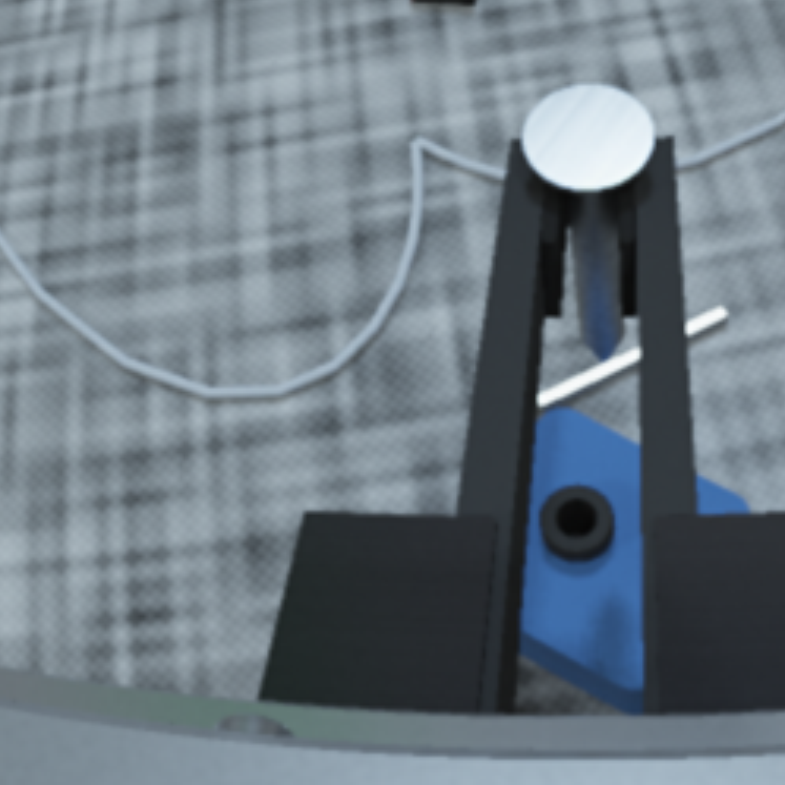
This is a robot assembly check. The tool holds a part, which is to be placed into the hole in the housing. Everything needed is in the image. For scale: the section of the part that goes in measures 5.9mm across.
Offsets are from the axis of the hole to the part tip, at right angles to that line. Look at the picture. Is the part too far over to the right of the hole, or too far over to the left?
right
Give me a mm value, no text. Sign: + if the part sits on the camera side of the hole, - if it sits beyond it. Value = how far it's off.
-9.3
